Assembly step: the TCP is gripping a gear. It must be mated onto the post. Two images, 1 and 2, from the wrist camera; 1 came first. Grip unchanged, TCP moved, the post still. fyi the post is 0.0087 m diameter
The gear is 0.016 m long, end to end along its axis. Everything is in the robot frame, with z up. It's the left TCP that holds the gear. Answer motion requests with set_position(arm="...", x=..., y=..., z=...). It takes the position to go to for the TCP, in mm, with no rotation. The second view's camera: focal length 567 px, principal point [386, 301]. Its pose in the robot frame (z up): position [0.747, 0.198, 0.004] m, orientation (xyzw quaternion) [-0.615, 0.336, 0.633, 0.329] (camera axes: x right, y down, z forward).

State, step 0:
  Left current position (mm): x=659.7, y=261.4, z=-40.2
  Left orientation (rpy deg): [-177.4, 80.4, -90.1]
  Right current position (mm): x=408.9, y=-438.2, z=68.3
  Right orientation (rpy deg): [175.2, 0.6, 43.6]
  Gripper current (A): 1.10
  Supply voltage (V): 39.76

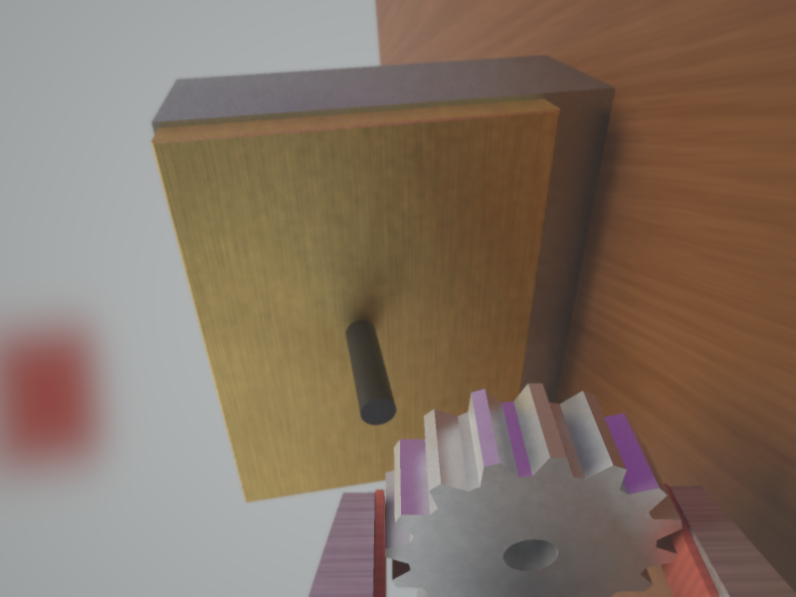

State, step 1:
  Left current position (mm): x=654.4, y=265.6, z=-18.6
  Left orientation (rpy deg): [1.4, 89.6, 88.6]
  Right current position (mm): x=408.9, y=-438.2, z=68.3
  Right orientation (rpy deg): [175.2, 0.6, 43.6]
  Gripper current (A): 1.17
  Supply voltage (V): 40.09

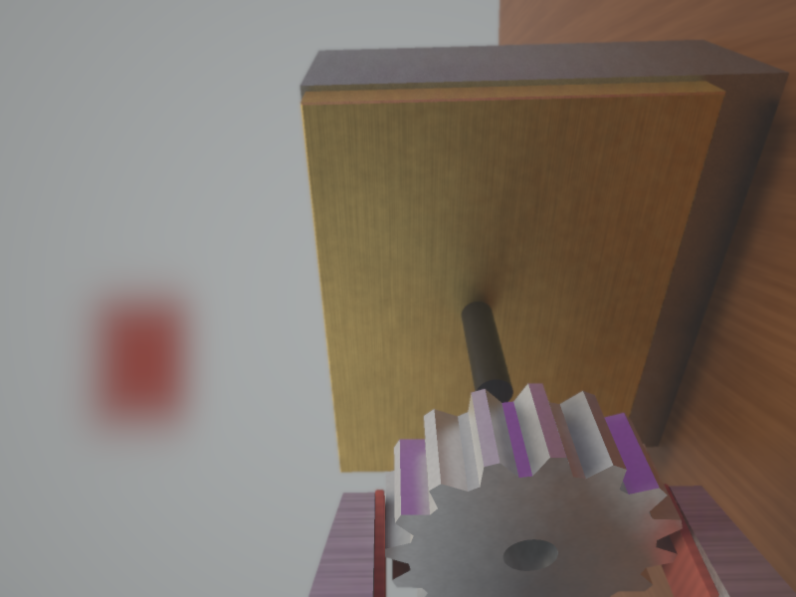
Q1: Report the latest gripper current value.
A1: 1.17 A
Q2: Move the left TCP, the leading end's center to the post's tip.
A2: set_position(arm="left", x=654.3, y=289.9, z=-18.6)
